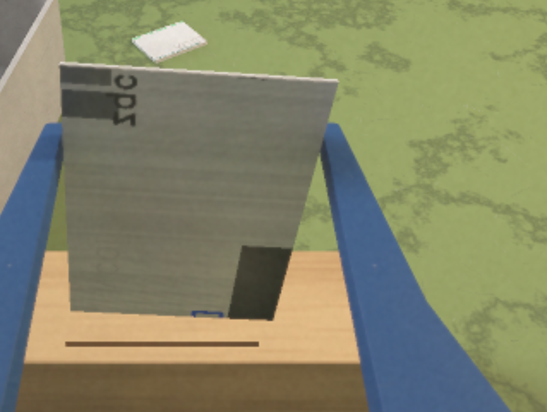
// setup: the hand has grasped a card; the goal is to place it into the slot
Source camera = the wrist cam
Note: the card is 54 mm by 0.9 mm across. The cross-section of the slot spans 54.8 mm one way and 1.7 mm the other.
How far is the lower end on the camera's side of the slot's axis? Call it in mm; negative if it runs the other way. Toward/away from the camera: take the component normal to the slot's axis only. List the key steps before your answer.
Lower end at [172, 315], slot at [162, 343]
Gap along the axis ≈ 16.9 mm
Pushed straight in, it lands at [173, 353]
Its miss has a component of 9.7 px nearer to the camera
Scale that way ≈ 3.09 px/mm
Offset = 9.7 / 3.09 = 3.1 mm
Answer: +3.1

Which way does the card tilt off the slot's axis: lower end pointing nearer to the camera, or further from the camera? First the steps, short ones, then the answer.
If it were straight, the card would be seen about 37° from end-on
It's seen about 32° from end-on
Its top leans 37 - 32 = 5° nearer to the camera, so its lower end points further from the camera
Answer: further

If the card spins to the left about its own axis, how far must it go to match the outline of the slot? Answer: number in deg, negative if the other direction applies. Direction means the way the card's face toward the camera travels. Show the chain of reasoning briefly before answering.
Across its lower end, its midline runs from [75, 310] to [267, 319]
Matched to the slot, that would run from [75, 310] to [267, 319]
So it's rolled about 0°
Answer: 0

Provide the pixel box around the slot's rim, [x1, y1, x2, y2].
[67, 341, 257, 346]

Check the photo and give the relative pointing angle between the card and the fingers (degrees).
85

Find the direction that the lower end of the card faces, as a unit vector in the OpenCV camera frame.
[-0.08, 0.74, 0.67]

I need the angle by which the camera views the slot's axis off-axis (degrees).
35

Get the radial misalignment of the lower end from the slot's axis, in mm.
4.4
